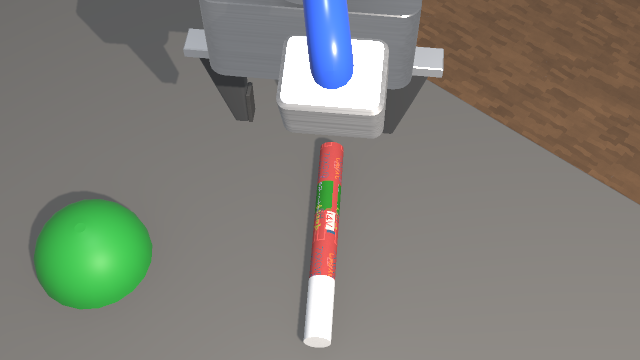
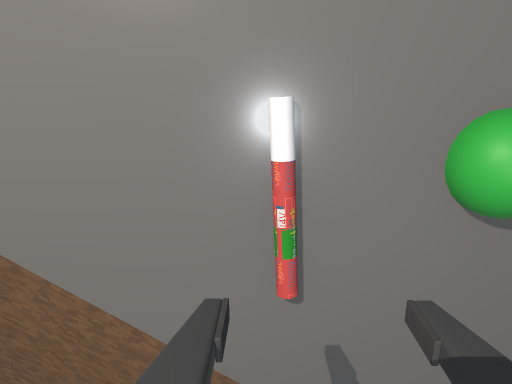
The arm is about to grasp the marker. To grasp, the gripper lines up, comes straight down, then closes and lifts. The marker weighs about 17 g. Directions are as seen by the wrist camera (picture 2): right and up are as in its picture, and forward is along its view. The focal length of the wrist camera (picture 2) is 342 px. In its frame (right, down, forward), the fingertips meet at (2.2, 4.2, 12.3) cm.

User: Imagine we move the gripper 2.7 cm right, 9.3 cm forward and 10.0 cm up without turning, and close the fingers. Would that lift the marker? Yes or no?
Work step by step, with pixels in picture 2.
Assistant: Open fingertips: (283, 101) and (383, 100)
Their height above the table: 0.6 cm
Way in: a finger hits the marker at (281, 96).
Answer: No

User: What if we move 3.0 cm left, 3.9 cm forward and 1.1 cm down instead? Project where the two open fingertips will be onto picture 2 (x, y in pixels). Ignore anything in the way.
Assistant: (173, 303) and (305, 305)

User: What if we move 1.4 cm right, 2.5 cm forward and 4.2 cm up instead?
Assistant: (266, 192) and (412, 192)

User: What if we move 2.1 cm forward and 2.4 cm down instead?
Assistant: (233, 348) and (383, 351)

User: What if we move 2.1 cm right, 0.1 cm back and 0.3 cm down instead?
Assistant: (287, 316) and (466, 318)

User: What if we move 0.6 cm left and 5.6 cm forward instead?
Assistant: (226, 272) and (346, 272)

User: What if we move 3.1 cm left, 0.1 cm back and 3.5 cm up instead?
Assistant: (143, 212) and (318, 212)

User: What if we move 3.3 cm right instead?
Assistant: (319, 307) and (497, 309)
